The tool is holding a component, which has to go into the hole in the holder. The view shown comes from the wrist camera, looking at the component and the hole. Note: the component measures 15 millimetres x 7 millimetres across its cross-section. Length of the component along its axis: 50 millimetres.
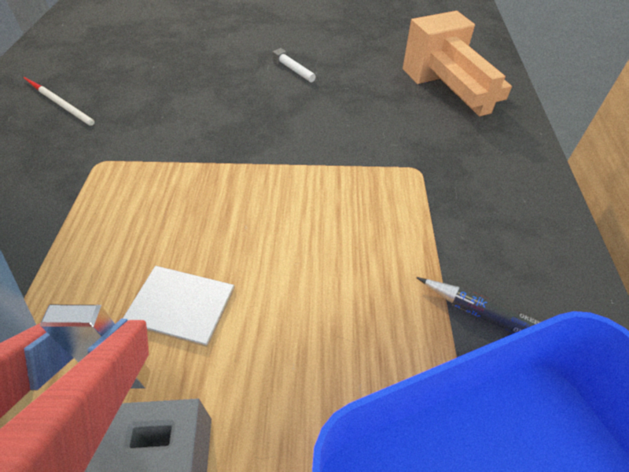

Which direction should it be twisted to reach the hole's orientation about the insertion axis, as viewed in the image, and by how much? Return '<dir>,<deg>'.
counterclockwise,4
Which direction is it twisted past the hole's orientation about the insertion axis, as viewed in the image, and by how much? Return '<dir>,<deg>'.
clockwise,4
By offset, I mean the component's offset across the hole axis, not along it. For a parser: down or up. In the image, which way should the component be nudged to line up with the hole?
down
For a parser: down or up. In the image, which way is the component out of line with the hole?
up
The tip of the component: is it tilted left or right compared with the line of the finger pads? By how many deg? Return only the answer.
0°
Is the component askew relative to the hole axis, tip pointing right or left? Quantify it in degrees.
0°
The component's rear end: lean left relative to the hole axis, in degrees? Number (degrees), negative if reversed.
0
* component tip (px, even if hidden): [128, 379]
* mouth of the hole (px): [149, 435]
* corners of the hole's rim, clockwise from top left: [131, 426], [171, 423], [168, 444], [127, 447]
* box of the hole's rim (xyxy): [127, 423, 171, 447]
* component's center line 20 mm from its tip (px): [108, 357]
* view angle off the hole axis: 24°
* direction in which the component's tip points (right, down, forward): [0.00, 0.63, 0.77]
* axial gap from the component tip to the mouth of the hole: 32.3 mm
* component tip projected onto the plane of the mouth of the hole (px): [154, 407]
